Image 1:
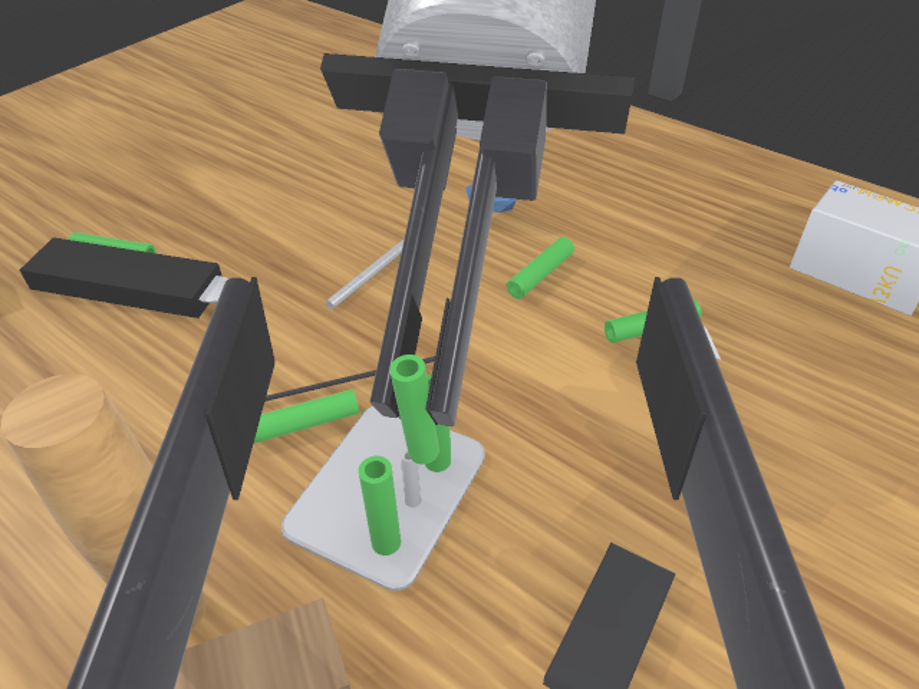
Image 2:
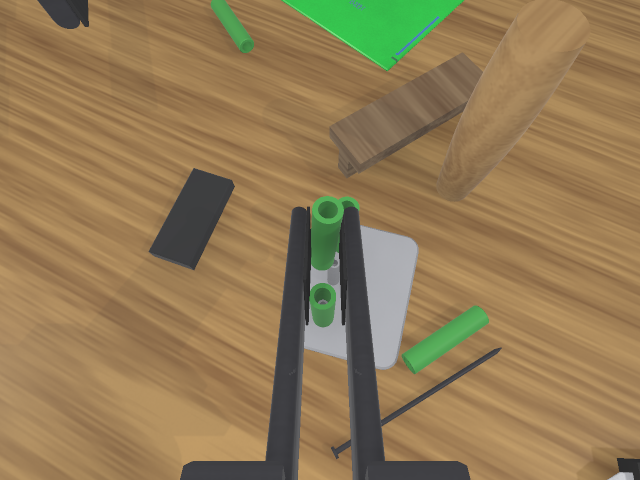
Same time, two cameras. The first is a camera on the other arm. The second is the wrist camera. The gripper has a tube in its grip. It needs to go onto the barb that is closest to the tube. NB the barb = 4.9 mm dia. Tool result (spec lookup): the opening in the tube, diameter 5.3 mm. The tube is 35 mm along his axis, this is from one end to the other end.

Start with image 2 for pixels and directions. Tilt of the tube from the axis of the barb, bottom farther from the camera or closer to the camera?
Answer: Closer
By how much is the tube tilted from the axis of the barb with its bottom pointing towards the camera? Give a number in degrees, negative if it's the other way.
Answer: 4
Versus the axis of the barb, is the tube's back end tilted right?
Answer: Yes
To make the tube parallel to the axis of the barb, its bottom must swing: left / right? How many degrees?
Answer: 3° right
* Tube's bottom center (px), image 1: x=423, y=451
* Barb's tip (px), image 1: x=408, y=456
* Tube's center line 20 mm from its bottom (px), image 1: x=415, y=407
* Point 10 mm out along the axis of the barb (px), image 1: x=406, y=433
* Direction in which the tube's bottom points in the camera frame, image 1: [0.08, 0.67, 0.74]
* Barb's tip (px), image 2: x=334, y=262
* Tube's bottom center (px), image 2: x=321, y=259
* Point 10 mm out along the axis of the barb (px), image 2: x=335, y=253
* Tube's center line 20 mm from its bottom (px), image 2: x=324, y=234
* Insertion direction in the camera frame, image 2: [0.00, 0.36, 0.93]
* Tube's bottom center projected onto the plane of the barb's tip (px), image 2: x=321, y=262
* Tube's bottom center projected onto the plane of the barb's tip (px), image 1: x=424, y=459
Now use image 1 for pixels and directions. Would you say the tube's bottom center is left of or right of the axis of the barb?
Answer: Right
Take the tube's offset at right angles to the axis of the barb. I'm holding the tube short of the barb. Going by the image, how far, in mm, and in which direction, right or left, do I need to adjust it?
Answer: 4 mm, left
